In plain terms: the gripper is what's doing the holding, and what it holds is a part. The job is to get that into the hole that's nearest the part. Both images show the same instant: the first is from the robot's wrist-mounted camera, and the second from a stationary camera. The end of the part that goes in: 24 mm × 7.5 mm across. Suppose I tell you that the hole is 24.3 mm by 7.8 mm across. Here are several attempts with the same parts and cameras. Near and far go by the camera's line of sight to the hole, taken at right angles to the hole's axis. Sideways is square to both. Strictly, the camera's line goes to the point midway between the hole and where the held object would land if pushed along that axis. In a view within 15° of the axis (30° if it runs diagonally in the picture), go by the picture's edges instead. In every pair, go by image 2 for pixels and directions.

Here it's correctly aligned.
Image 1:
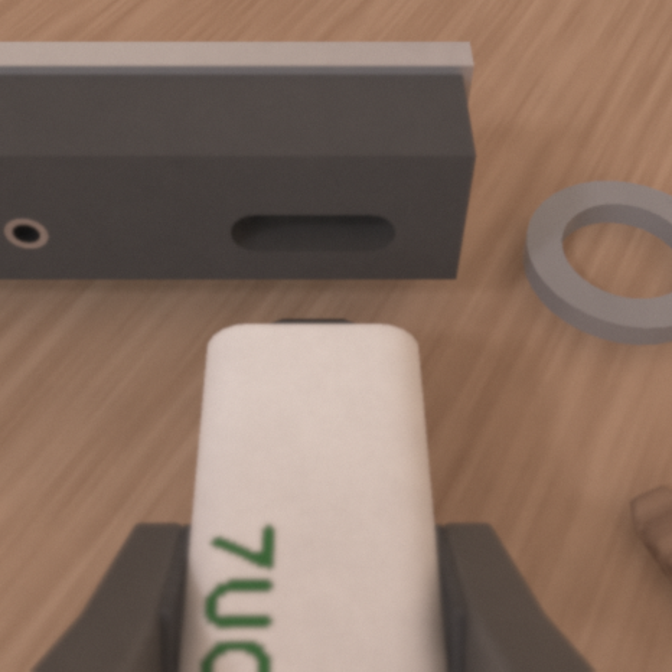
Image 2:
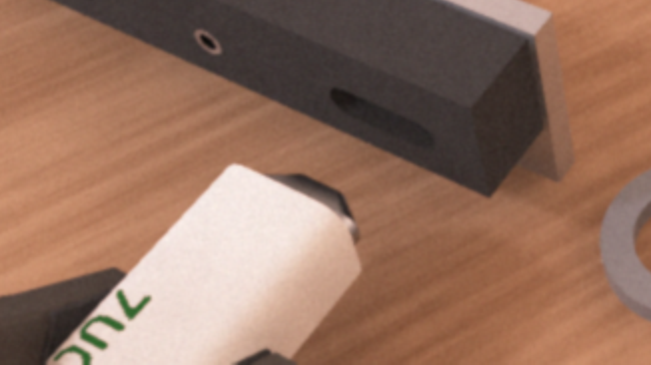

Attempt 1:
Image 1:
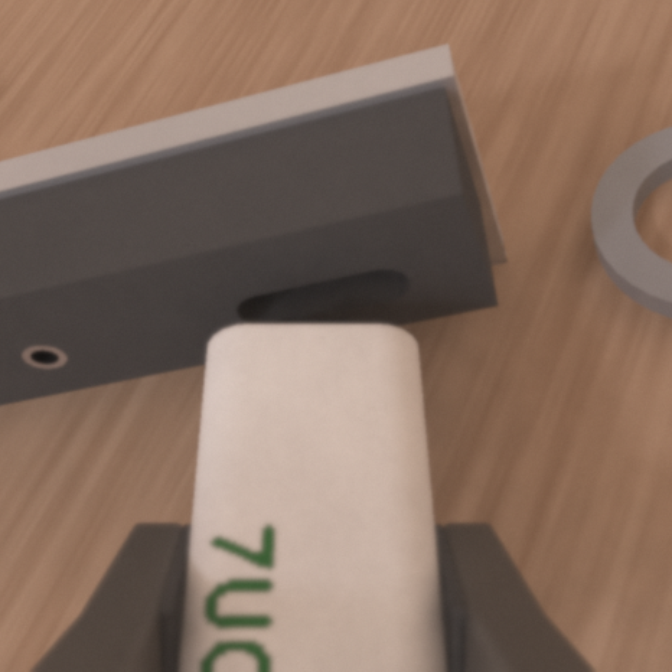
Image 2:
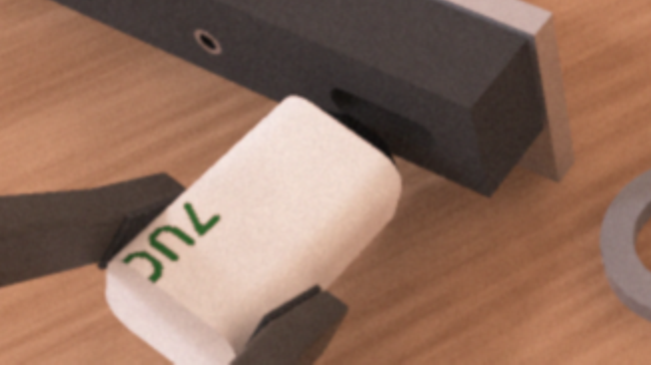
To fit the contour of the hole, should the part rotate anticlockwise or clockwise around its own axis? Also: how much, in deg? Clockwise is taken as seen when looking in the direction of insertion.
Anticlockwise, 18°
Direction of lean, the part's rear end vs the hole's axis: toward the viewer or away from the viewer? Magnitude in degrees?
Toward, 5°
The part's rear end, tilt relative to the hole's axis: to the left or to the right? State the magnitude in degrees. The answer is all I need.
Left, 3°
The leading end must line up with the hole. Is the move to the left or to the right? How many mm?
Right, 0.7 mm
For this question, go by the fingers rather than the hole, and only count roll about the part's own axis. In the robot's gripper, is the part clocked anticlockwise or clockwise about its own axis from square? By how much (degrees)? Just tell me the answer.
0°

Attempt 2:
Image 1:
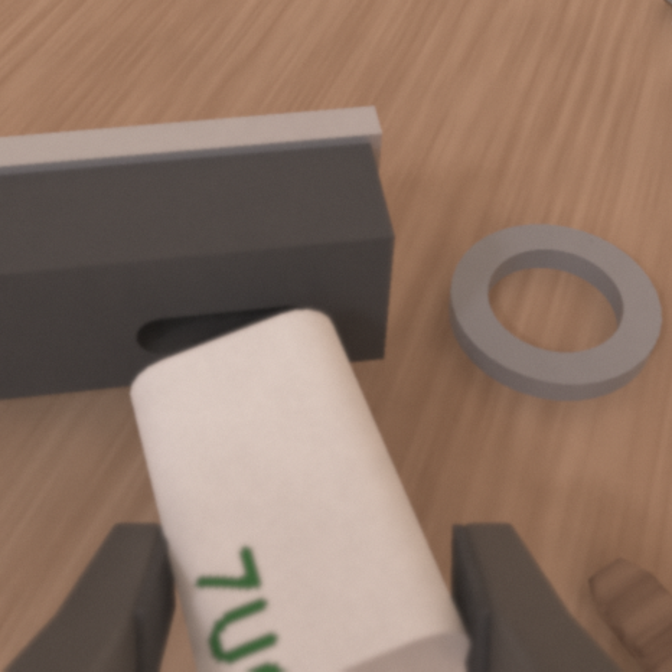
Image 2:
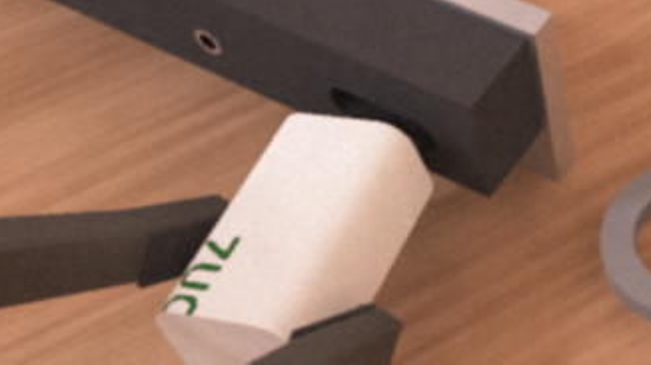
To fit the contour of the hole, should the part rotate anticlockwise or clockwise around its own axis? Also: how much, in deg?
Clockwise, 11°
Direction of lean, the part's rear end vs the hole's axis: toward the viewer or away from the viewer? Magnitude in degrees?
Toward, 6°
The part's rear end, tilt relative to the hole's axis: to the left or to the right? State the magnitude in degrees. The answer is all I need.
Right, 9°
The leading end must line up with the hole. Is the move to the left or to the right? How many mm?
0.0 mm
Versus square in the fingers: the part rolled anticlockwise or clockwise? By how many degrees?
Anticlockwise, 11°

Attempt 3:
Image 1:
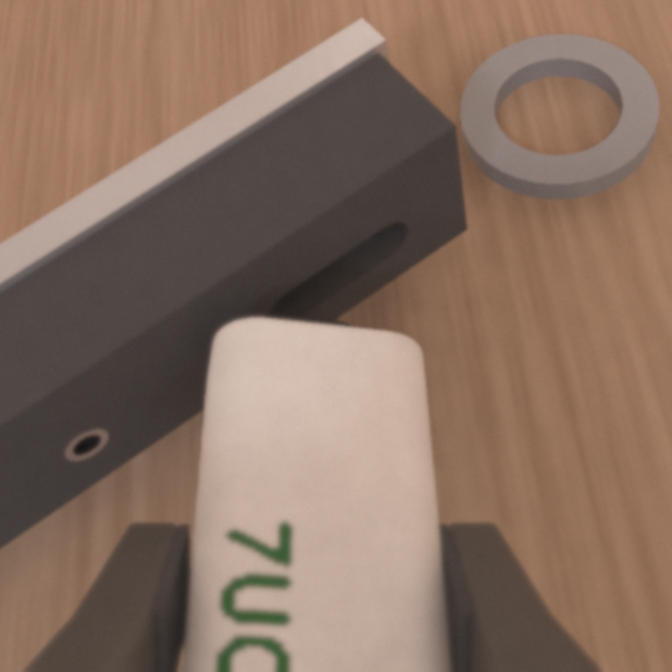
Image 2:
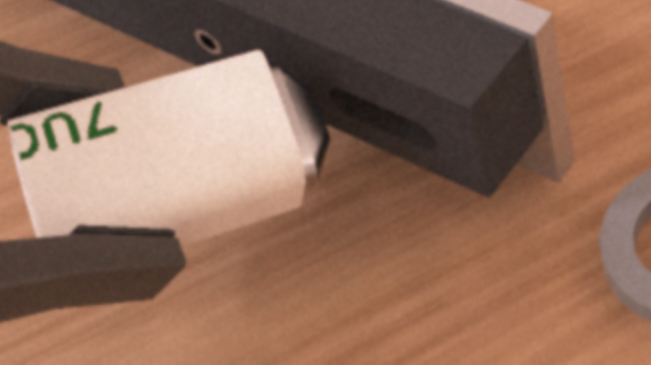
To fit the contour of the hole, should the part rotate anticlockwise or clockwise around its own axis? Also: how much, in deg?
Anticlockwise, 23°
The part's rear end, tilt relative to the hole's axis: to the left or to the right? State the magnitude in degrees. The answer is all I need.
Left, 31°
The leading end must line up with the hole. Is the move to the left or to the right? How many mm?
Right, 8.9 mm
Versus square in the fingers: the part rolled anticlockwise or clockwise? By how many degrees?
Clockwise, 10°
